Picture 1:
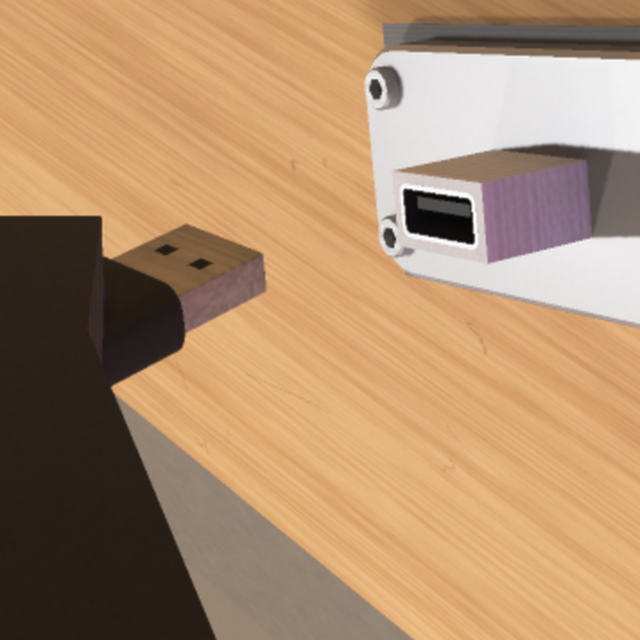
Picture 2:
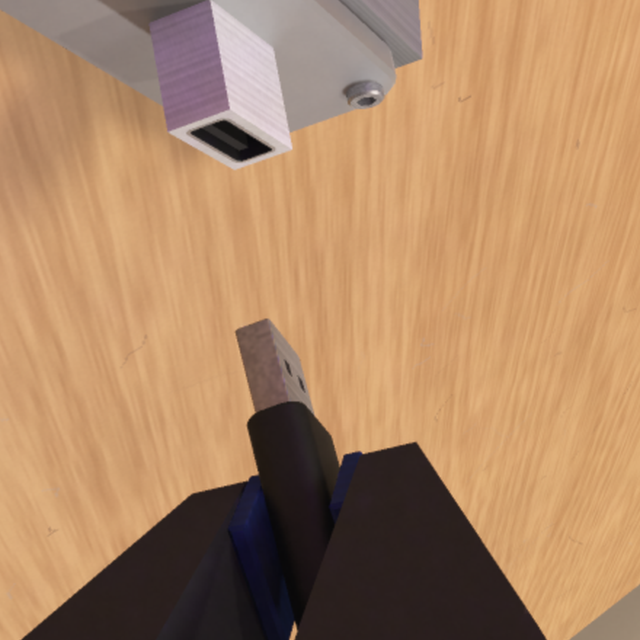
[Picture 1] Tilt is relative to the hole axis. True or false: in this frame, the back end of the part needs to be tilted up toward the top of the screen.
True
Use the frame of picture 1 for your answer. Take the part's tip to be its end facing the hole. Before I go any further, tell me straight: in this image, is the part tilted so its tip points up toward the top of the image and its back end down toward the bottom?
Yes
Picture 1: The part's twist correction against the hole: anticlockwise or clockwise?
The twist correction is anticlockwise.
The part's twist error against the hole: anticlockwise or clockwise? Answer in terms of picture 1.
The twist error is clockwise.
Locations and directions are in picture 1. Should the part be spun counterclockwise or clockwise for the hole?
Counterclockwise
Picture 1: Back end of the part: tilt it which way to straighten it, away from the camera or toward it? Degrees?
Away from the camera, 8°
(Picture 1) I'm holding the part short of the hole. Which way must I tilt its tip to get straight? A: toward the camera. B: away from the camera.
A
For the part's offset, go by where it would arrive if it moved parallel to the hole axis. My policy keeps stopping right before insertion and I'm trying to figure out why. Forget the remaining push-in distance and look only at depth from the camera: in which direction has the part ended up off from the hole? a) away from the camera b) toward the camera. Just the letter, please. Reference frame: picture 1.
a
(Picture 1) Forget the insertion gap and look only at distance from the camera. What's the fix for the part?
Move it toward the camera.
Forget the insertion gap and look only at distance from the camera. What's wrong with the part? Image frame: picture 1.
Too far from the camera.
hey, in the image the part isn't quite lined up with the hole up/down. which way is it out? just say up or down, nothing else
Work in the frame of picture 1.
up
